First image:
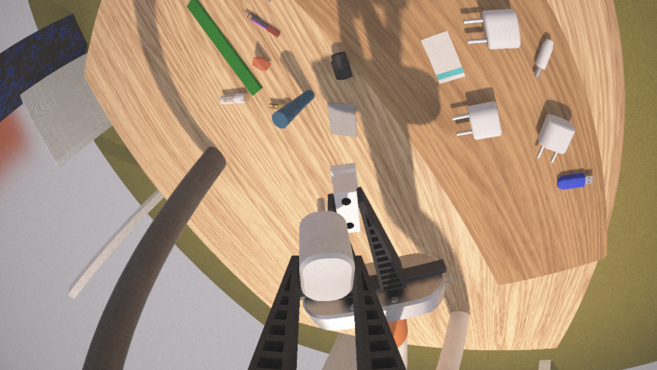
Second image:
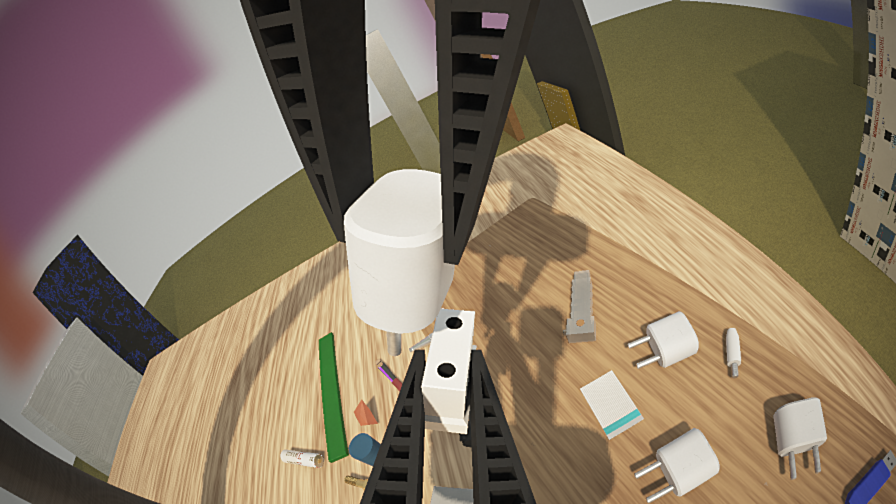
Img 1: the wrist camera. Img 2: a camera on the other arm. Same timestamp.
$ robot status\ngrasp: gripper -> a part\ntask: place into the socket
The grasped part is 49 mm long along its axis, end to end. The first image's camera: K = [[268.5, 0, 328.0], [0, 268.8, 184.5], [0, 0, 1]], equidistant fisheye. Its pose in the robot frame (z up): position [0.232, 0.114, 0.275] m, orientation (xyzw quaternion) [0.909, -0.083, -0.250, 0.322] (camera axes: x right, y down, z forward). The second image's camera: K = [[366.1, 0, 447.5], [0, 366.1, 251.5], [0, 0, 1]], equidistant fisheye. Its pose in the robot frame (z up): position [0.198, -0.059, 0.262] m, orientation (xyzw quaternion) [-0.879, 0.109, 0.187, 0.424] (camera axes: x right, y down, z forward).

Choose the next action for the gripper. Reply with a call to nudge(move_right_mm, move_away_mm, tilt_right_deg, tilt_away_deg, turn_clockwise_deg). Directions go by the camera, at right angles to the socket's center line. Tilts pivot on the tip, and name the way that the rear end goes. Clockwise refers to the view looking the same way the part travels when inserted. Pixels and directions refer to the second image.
nudge(14.1, -7.0, -5, 0, -8)

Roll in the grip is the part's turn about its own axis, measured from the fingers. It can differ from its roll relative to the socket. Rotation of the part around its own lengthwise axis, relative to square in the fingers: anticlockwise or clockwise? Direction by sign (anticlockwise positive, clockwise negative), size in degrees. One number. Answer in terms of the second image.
1

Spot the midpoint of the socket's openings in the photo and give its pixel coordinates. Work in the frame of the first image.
(348, 214)

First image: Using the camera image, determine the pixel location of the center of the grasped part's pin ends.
(321, 213)

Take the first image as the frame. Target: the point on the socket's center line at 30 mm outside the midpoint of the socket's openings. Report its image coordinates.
(350, 253)

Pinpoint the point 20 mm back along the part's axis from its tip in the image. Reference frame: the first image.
(323, 237)

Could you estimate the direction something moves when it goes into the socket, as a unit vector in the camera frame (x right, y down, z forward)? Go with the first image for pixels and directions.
[0.01, -0.57, 0.82]

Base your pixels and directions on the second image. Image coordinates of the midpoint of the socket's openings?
(450, 345)

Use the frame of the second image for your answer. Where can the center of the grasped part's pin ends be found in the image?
(405, 330)

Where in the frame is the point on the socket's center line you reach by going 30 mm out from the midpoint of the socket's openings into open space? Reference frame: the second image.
(450, 274)

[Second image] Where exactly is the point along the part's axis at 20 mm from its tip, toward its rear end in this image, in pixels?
(405, 285)

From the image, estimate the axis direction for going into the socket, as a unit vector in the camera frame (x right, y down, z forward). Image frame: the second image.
[0.00, 0.79, 0.62]

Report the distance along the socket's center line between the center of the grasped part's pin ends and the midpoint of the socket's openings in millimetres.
0.8 mm

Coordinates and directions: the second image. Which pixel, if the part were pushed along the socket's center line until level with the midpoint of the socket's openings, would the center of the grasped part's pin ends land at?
(405, 331)

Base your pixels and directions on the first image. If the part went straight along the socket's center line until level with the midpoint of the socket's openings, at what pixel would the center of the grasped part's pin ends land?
(321, 212)
